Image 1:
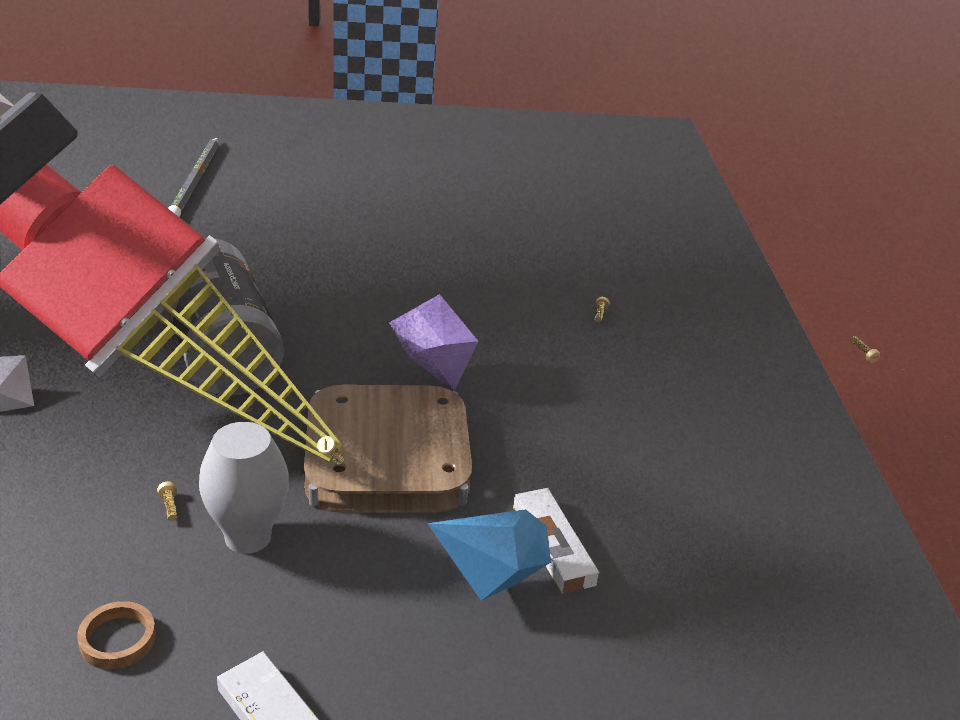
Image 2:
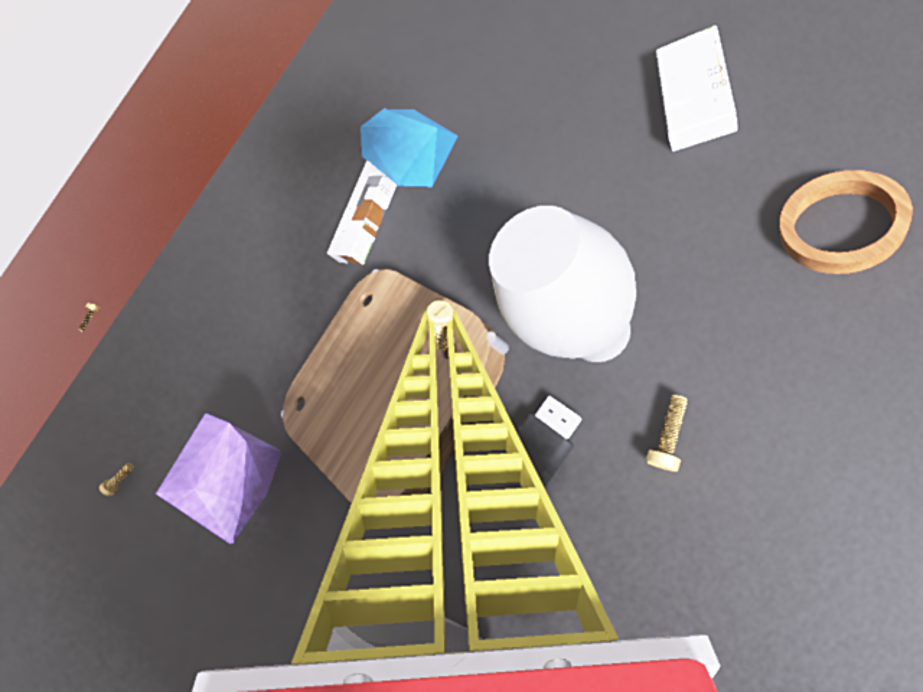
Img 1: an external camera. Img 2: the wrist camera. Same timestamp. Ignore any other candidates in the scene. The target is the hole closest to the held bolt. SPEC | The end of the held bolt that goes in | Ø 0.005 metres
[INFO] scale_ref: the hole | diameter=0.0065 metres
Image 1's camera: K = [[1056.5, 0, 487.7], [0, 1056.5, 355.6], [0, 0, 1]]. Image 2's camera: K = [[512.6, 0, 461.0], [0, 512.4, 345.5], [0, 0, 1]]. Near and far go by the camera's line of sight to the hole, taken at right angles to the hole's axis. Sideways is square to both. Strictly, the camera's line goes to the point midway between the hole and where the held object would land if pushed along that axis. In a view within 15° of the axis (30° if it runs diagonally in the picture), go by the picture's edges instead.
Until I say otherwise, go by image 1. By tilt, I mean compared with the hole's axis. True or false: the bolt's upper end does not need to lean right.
false
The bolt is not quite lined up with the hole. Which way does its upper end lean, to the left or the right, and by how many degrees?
To the left, 17°
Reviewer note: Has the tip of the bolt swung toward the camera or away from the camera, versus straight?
The tip has swung 27° away from the camera.
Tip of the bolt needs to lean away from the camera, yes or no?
No
